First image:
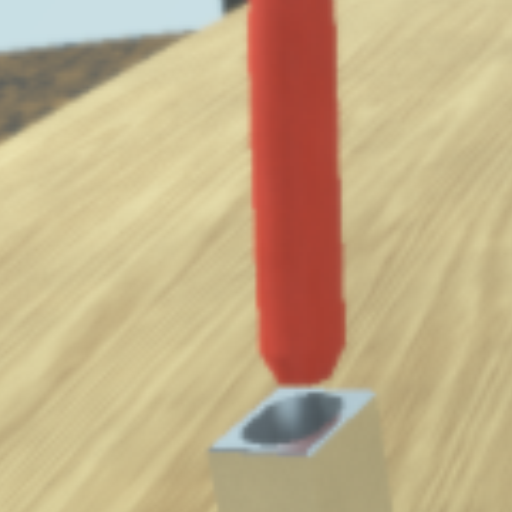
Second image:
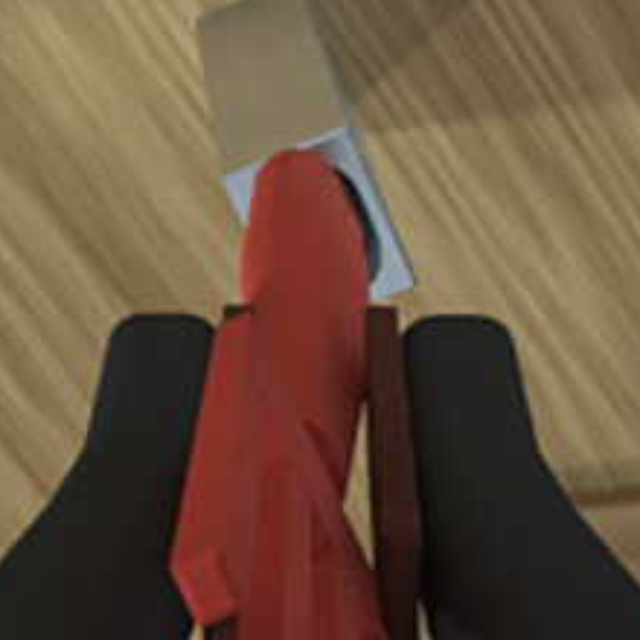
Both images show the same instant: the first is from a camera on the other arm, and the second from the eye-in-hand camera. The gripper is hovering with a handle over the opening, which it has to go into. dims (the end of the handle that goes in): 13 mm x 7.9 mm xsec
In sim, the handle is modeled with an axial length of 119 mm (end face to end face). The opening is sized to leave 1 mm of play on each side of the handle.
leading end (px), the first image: (304, 381)
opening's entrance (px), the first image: (292, 418)
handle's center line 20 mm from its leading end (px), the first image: (297, 209)
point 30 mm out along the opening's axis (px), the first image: (255, 166)
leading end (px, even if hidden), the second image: (308, 208)
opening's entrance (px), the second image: (321, 233)
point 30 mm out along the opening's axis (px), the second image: (362, 375)
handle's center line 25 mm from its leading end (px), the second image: (307, 261)
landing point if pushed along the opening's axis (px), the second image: (305, 196)
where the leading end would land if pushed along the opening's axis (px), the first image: (308, 404)
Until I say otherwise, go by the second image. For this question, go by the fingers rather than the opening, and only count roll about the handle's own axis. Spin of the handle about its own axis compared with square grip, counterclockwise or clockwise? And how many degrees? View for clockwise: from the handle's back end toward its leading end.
25 degrees counterclockwise
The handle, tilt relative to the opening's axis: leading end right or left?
right
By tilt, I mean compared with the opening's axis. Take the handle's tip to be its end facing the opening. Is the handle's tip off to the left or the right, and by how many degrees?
The right, 3°
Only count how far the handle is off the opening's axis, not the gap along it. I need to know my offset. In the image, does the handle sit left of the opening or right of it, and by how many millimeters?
Left of it, 1 mm
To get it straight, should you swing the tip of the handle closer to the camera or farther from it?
closer
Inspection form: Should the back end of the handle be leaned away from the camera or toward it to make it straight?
The back end should be leaned 13° away from the camera.
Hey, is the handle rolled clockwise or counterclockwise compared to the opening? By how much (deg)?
2 degrees counterclockwise
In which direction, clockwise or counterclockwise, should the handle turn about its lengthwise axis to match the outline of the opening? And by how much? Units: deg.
2 degrees clockwise
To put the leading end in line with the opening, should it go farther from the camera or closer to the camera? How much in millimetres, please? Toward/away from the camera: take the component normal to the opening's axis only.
4 mm farther
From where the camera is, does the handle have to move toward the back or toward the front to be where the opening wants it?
back
